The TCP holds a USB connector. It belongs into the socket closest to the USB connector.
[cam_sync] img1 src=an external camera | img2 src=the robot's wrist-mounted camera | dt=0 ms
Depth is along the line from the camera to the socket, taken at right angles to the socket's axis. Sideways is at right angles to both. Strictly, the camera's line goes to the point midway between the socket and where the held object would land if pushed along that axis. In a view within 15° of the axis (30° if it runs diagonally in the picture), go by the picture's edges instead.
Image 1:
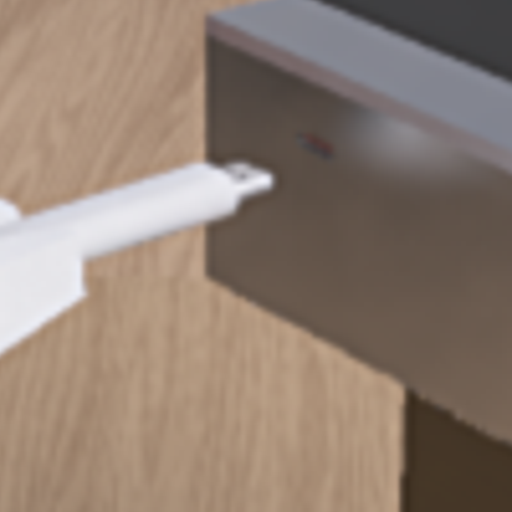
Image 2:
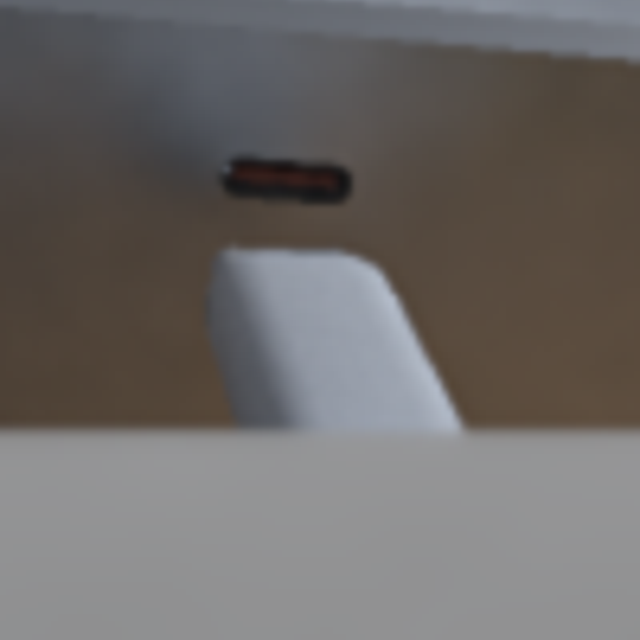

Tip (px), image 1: (255, 175)
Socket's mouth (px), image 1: (315, 145)
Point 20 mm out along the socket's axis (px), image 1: (208, 178)
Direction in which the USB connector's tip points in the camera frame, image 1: [0.73, -0.33, 0.60]
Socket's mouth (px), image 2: (287, 181)
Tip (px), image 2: (281, 267)
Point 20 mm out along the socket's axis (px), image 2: (345, 274)
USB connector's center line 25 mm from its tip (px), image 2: (344, 422)
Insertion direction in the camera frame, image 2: [0.01, -0.22, 0.98]
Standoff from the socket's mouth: 10 mm
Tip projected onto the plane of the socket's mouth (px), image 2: (255, 221)
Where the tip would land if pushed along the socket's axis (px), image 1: (307, 159)

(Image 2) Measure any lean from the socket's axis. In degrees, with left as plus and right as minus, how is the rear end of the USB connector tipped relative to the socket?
+2.3°

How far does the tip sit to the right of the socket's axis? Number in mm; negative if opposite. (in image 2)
-3

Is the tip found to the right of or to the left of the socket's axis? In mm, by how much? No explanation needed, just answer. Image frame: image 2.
Left, 3 mm

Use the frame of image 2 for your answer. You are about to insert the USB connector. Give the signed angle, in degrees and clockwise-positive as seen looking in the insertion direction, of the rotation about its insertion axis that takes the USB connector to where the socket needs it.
+4.8°

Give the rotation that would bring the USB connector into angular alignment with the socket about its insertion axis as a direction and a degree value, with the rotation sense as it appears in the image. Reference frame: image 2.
clockwise 4.8 deg

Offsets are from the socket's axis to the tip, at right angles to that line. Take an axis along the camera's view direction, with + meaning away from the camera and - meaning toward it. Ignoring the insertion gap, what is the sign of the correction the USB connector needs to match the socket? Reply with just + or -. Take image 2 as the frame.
-

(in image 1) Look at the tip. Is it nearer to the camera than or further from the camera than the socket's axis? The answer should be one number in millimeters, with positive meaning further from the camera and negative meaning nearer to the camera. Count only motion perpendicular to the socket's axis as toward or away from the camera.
3

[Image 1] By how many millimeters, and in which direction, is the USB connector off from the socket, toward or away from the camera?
3 mm away from the camera
